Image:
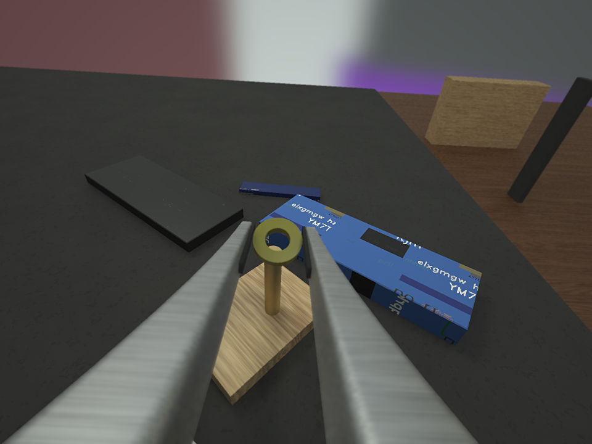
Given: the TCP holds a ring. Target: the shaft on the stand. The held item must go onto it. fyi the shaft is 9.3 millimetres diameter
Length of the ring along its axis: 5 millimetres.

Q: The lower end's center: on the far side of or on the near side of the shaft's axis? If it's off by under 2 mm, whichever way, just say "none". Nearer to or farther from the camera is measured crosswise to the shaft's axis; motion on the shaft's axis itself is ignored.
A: Near side

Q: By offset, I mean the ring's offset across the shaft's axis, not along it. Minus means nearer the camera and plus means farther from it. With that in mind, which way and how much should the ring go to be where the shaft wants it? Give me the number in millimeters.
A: +7.8 mm

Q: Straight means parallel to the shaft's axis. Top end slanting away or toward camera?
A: toward
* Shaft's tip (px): (273, 252)
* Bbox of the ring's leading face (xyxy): [253, 222, 301, 266]
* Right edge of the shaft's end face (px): (282, 252)
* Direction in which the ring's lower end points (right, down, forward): [-0.09, 0.48, 0.87]
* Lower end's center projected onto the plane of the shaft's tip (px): (276, 263)
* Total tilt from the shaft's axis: 23 degrees
